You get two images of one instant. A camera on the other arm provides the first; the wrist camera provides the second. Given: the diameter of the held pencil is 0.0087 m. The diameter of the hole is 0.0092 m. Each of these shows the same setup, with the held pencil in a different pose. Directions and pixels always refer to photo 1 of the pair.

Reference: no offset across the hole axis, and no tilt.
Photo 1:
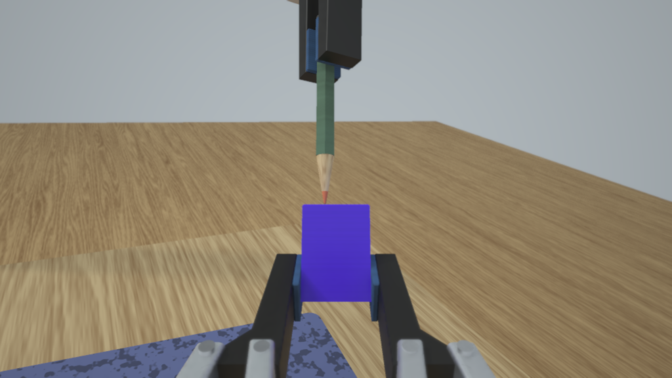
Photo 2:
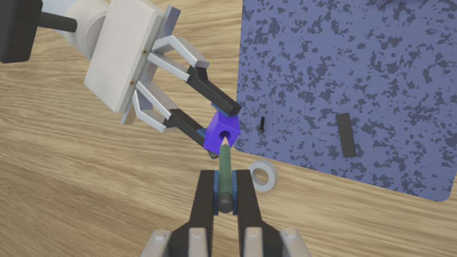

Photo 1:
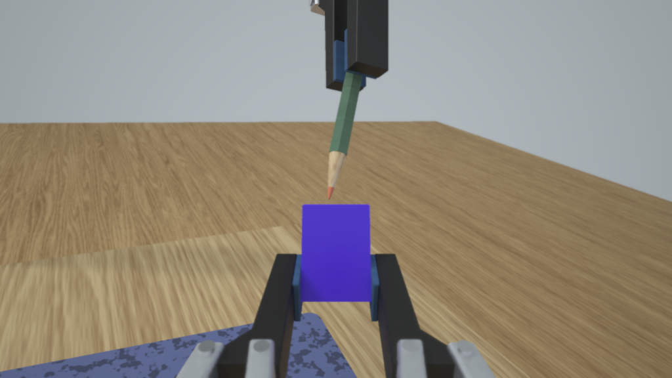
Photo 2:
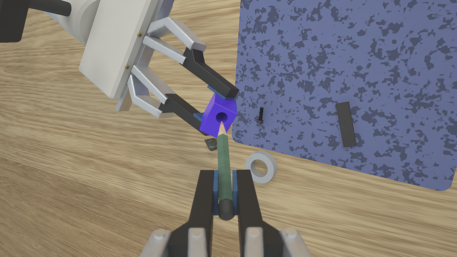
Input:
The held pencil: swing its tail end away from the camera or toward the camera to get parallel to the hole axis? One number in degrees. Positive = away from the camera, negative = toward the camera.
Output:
-8

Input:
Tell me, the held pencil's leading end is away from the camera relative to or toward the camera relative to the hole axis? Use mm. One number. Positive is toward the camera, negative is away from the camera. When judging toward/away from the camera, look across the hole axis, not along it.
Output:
-1

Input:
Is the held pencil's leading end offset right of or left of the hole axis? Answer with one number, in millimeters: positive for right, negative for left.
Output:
+2
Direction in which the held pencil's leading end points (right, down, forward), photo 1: [-0.18, 0.93, -0.33]

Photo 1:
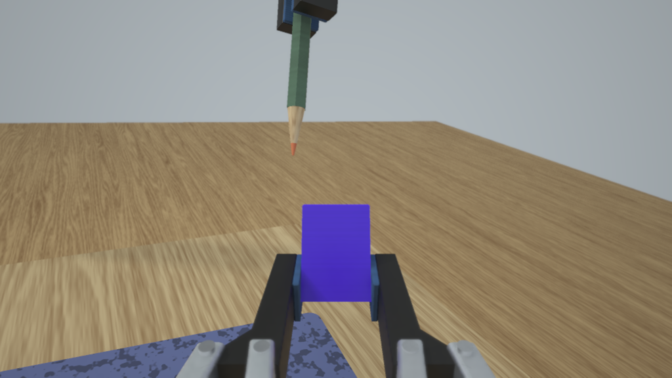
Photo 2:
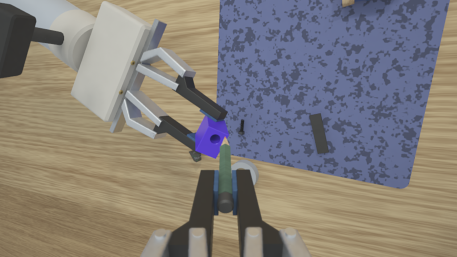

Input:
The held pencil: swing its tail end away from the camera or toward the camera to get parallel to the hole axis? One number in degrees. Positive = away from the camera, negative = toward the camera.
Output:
+5

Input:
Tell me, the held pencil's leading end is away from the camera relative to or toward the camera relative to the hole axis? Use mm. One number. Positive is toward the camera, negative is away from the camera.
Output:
-1

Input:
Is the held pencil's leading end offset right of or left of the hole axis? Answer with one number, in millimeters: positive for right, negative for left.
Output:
-13
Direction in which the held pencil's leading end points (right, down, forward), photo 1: [-0.06, 0.99, -0.11]

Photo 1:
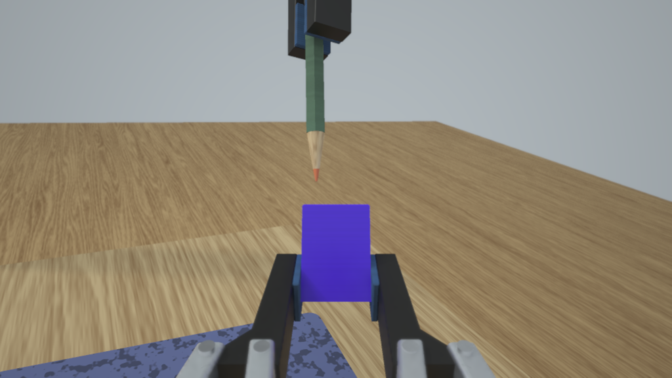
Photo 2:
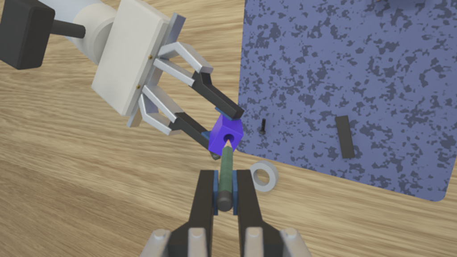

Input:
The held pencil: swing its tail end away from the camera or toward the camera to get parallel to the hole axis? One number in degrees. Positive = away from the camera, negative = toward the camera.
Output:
+3

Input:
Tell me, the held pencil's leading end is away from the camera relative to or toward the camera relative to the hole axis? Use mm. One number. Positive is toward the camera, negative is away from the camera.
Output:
+2

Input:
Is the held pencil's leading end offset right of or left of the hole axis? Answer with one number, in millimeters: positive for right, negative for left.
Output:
-4
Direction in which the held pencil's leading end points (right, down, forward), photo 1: [0.02, 0.99, -0.15]
